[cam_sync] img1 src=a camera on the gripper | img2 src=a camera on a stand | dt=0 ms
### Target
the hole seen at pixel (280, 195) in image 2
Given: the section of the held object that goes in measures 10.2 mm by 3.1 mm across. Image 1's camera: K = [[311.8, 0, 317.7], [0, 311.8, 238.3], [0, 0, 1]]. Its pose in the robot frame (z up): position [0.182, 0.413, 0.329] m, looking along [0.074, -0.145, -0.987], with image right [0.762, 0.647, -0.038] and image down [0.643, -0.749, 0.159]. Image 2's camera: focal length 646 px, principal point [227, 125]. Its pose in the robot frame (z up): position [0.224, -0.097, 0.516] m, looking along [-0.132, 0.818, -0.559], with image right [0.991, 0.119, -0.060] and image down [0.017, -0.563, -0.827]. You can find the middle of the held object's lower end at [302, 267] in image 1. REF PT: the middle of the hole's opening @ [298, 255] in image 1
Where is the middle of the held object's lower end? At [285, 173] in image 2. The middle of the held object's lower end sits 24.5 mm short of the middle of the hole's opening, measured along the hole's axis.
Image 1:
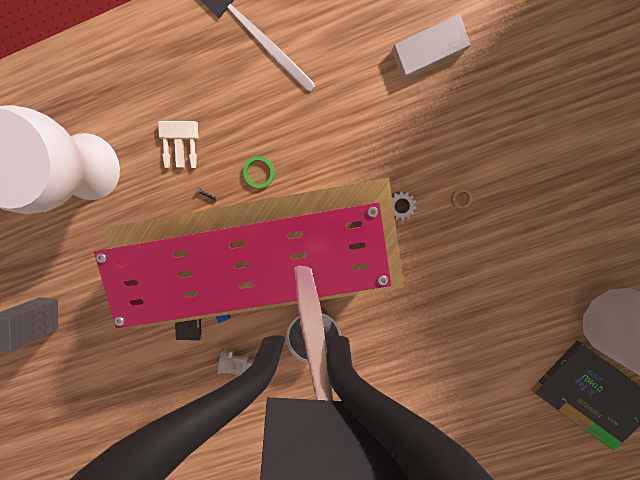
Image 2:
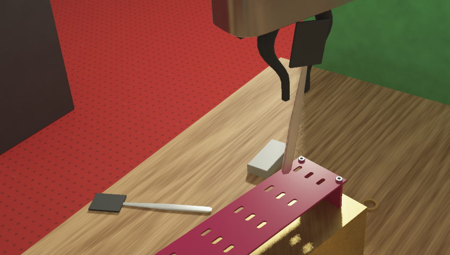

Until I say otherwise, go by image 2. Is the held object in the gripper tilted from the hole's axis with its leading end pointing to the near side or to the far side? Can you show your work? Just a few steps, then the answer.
If it were straight, the held object would be seen about 52° from end-on
It's seen about 54° from end-on
Its rear end leans 54 - 52 = 2° to the far side, so its leading end points to the near side
So: near side
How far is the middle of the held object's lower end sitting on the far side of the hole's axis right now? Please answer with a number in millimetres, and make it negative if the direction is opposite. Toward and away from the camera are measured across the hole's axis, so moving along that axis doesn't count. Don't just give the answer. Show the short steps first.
Image 2: leading end at [285, 173], hole at [280, 195]
Image 1: leading end at [302, 267], hole at [298, 255]
Let g be the gap along the axis, d the offset away from image 2's camera, and s the offset to the right in image 2
s ≈ 5.0 mm
In image 2 it looks 19.6 mm out along the axis: 0.76 g + 0.65 d = 19.6
In image 1 it looks 5.3 mm out along the axis: 0.23 g - 0.95 d + 0.2 s = 5.3
Solving: g = 24.6 mm, d = 1.4 mm
So: +1.4
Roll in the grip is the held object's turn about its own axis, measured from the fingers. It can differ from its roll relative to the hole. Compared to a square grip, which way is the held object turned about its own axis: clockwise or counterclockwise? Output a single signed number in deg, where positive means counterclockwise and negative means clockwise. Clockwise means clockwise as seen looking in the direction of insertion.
-10
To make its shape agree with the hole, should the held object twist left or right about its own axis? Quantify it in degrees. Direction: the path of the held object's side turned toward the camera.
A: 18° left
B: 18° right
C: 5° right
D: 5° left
B
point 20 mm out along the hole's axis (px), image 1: [295, 262]
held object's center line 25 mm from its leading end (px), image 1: [305, 282]
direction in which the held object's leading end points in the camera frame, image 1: [-0.10, -0.23, 0.97]
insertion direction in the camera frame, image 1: [0.04, -0.16, 0.99]
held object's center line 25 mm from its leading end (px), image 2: [289, 151]
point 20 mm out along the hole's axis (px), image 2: [280, 178]
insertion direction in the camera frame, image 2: [0.06, 0.83, 0.56]
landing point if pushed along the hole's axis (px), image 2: [285, 194]
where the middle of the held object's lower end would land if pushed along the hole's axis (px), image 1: [305, 258]
